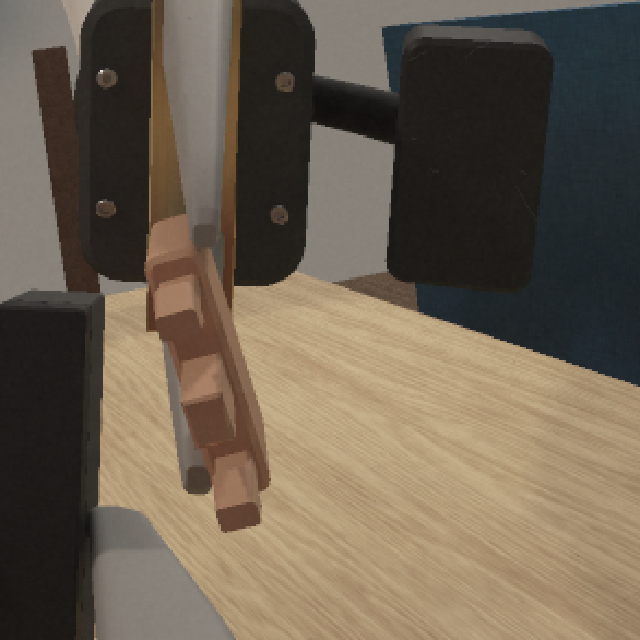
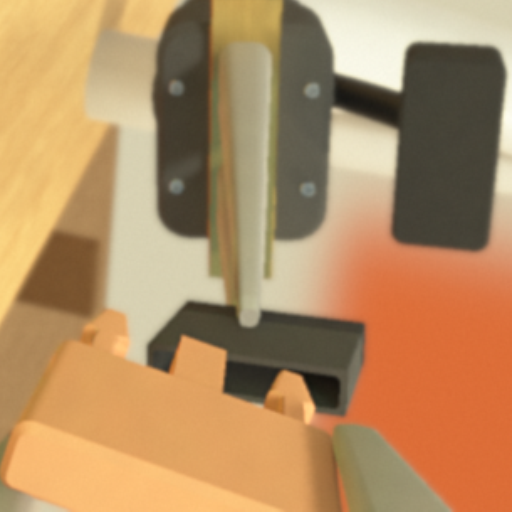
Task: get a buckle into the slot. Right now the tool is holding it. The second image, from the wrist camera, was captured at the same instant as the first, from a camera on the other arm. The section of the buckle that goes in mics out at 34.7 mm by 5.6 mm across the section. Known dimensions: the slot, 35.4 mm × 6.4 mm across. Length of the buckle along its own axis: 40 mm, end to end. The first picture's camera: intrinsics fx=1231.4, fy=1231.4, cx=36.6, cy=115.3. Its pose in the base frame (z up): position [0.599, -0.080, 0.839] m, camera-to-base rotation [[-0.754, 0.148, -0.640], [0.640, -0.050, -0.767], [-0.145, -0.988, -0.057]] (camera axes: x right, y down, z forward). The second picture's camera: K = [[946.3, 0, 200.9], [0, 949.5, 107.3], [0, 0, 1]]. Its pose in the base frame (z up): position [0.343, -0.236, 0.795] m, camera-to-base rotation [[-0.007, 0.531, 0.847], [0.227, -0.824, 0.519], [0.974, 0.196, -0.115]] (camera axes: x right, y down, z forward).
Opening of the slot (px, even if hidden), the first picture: (59, 463)
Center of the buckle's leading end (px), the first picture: (208, 422)
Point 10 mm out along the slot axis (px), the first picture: (69, 446)
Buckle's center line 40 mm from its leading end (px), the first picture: (207, 325)
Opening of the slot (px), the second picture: (243, 378)
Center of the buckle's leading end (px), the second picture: (198, 358)
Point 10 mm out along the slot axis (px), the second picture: (228, 403)
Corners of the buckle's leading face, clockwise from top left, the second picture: (106, 306), (303, 377), (290, 410), (94, 340)
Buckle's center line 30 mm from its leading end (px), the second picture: (180, 465)
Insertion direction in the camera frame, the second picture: [0.30, -0.15, 0.94]
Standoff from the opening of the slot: 29.8 mm
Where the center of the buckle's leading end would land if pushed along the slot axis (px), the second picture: (248, 292)
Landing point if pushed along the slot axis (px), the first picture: (210, 467)
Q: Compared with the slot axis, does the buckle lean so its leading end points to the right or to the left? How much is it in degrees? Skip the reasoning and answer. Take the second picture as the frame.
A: Left, 13°
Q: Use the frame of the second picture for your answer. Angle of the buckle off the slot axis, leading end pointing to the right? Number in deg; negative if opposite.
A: -13
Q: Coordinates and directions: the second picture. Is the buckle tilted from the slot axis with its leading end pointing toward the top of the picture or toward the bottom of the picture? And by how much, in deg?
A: 0°
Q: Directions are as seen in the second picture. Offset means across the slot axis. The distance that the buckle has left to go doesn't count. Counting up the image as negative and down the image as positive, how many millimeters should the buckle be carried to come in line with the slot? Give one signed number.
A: +16.5 mm
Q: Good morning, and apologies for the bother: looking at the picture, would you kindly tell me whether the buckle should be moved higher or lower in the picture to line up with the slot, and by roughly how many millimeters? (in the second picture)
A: Lower, by 16.5 mm
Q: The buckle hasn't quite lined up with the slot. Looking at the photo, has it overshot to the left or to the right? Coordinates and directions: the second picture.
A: It has overshot to the right.
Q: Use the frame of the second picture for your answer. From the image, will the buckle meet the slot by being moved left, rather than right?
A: Yes
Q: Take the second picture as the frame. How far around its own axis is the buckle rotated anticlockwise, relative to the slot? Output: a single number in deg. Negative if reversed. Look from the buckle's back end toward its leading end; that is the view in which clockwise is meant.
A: -18
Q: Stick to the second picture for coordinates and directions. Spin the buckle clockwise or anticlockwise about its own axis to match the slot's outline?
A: Anticlockwise
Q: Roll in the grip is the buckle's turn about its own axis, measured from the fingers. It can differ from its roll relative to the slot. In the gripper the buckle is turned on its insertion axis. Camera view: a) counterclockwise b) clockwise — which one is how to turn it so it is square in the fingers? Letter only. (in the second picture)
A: a
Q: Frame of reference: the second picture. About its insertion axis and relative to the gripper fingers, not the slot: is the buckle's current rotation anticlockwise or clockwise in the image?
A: clockwise
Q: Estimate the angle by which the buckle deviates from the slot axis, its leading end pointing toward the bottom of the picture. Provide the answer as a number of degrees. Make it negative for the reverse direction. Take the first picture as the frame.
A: 13
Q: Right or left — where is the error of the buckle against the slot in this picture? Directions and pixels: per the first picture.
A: Right
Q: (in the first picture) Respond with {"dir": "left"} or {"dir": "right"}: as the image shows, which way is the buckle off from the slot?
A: {"dir": "right"}
